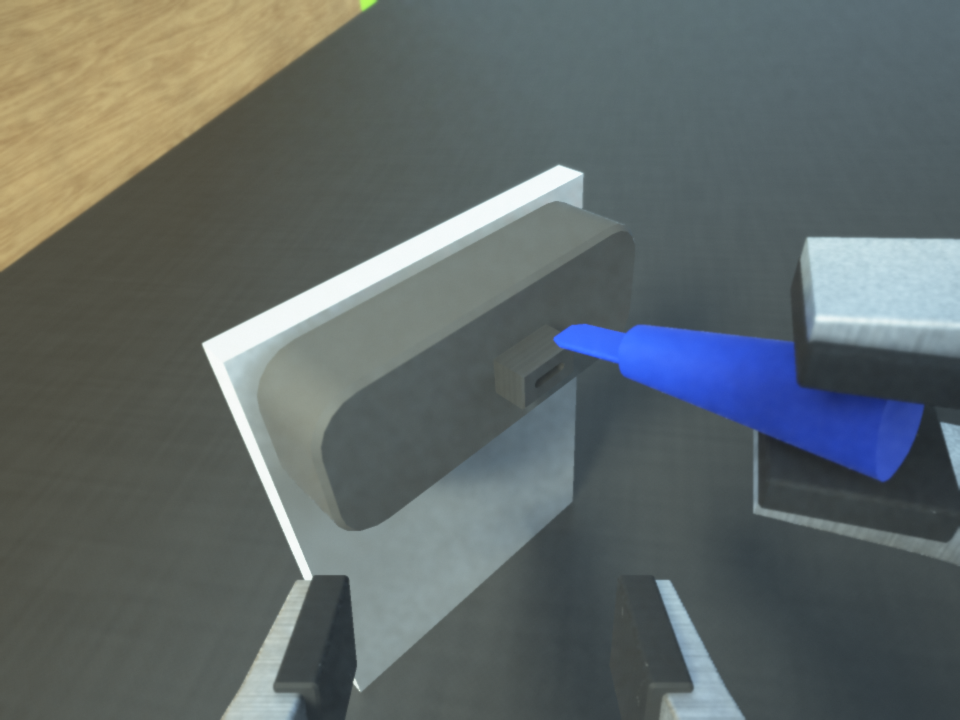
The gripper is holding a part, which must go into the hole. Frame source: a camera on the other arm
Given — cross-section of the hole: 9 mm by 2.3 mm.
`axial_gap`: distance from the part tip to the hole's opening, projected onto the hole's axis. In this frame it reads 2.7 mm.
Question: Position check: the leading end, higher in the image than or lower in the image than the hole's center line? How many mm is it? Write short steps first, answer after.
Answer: Leading end at [563, 333], hole at [549, 374]
Gap along the axis ≈ 2.7 mm
Pushed straight in, it lands at [553, 327]
Its miss has a component of 42.6 px toward the top of the picture
Scale that way ≈ 5.03 px/mm
Offset = 42.6 / 5.03 = 8.5 mm
So: 8.5 mm higher
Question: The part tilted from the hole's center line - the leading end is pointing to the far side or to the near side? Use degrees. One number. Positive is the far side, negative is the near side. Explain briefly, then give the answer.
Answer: If it were straight, the part would be seen about 59° from end-on
It's seen about 49° from end-on
Its tail end leans 59 - 49 = 10° to the near side, so its leading end points to the far side
So: 10
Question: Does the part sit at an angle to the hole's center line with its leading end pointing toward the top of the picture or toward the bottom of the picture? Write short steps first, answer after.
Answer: Leading end at [563, 333]
50 mm back along its center line: [834, 402]
If it were straight, that would be at [822, 468]
The difference has a component of 59.8 px toward the top of the picture
At about 7.11 px/mm, that's 59.8 / 7.11 = 8.4 mm
Its tail end leans asin(8.4 / 50) = 10° that way, so its leading end points toward the bottom of the picture
So: Down
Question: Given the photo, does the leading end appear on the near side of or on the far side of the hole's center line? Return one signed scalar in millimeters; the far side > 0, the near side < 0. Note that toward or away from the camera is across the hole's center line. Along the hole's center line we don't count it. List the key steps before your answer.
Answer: Leading end at [563, 333], hole at [549, 374]
Gap along the axis ≈ 2.7 mm
Pushed straight in, it lands at [553, 327]
Its miss has a component of 20.1 px to the near side
Scale that way ≈ 2.59 px/mm
Offset = 20.1 / 2.59 = 7.8 mm
So: -7.8
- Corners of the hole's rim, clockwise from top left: [535, 381], [564, 360], [564, 368], [535, 389]
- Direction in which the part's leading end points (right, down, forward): [-0.65, -0.22, 0.73]
